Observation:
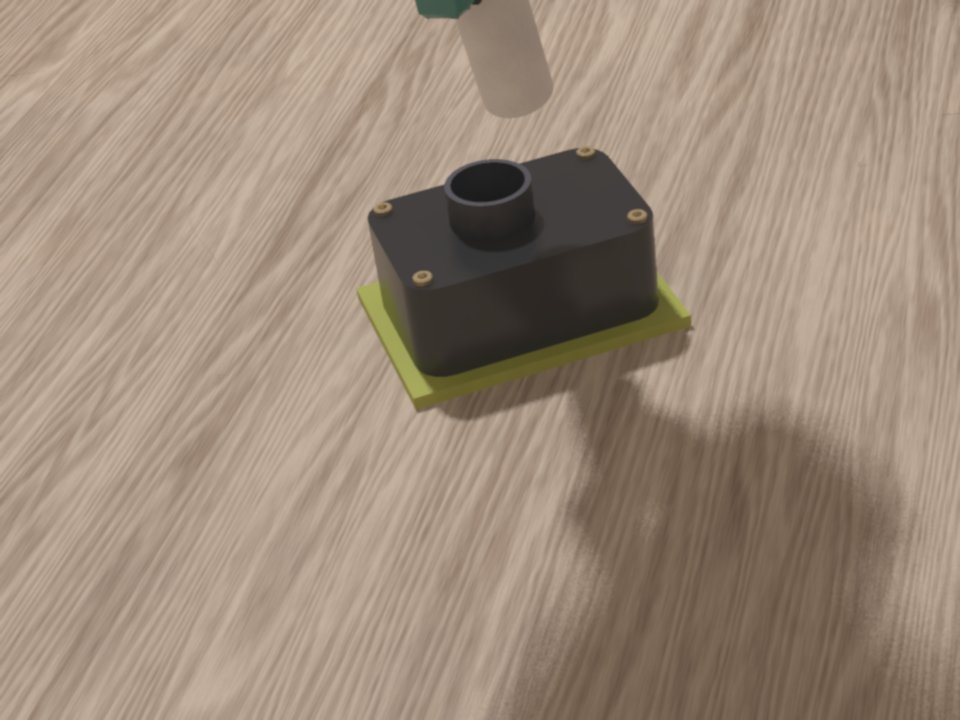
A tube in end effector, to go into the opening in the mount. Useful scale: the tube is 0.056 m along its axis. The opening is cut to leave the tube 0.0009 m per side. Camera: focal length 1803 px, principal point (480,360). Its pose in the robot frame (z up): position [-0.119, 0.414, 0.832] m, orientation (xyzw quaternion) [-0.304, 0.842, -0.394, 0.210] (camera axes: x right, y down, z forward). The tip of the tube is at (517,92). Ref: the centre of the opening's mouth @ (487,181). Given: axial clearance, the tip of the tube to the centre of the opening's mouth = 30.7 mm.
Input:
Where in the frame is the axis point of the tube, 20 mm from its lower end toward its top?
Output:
(500,35)
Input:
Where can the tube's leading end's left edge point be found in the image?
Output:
(482,101)
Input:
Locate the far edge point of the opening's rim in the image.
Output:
(485,162)
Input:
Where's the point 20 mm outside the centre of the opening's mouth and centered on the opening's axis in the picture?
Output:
(479,119)
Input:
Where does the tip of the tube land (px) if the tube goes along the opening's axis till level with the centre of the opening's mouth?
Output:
(529,190)
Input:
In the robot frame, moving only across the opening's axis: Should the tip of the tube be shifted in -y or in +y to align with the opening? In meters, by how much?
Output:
0.003 m +y
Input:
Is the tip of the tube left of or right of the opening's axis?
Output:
right
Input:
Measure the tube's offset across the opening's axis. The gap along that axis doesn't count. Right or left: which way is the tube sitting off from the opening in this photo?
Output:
right
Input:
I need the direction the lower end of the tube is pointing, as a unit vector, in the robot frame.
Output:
[0.05, -0.25, -0.97]
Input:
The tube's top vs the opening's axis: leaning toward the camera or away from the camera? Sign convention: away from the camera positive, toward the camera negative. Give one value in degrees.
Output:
-12
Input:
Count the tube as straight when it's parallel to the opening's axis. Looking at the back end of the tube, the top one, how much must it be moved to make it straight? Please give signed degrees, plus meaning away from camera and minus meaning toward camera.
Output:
+12°
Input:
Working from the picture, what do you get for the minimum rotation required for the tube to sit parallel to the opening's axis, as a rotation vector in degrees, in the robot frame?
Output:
[15, 3, 0]
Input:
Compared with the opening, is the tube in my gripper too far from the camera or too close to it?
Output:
It's too close to the camera.
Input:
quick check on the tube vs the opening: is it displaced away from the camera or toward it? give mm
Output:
toward the camera, 7 mm
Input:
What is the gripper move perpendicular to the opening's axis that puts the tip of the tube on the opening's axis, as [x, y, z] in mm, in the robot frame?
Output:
[13.0, 2.9, 0.0]
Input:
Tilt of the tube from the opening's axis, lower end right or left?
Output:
right
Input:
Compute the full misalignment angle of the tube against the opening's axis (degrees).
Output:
15
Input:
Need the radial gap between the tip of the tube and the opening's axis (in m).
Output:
0.013
